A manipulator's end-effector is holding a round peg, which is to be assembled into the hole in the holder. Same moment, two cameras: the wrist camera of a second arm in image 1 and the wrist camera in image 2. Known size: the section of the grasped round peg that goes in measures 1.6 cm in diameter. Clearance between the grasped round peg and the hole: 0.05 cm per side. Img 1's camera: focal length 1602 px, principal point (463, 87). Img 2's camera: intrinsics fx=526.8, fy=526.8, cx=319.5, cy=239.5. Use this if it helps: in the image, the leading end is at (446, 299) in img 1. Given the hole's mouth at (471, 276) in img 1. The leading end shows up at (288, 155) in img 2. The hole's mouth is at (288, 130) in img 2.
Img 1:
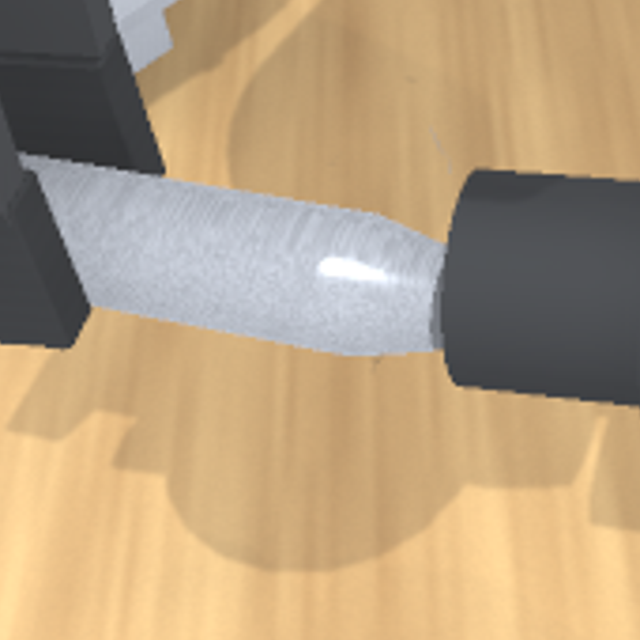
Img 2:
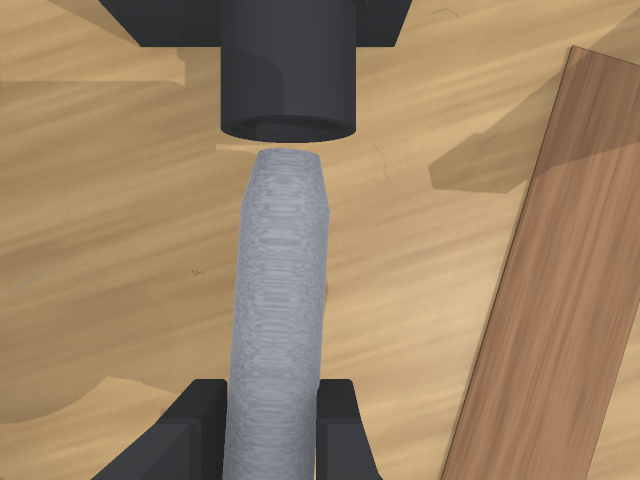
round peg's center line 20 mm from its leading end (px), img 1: (278, 269)
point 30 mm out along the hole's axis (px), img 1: (213, 252)
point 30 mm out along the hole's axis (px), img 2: (288, 304)
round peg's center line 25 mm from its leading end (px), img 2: (280, 293)
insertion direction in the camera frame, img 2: [0.00, -1.00, 0.00]
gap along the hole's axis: 3.5 mm
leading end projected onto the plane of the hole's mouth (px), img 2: (288, 136)
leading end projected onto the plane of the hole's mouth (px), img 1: (477, 303)

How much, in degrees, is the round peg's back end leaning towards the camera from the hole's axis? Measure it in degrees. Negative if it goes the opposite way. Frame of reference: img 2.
+2.7

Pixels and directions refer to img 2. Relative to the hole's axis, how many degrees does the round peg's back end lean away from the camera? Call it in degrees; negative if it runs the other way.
-2.7

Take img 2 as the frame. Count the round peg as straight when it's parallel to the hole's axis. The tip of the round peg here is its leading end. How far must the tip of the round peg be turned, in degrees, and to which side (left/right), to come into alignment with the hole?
3.6 degrees, left

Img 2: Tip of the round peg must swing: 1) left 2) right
1

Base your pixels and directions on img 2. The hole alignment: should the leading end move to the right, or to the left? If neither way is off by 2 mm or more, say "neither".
neither

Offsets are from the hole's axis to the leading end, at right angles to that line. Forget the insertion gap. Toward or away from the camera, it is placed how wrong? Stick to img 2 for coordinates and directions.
Too far away from the camera

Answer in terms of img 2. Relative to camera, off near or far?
Far

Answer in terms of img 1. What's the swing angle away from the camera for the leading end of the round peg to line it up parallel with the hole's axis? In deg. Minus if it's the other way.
+0.1

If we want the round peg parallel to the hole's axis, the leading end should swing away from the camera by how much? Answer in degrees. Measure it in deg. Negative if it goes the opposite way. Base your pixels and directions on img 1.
+0.1

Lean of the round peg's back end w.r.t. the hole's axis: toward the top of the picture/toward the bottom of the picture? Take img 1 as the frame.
up

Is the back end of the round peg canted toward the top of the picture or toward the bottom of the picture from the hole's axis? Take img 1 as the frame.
up
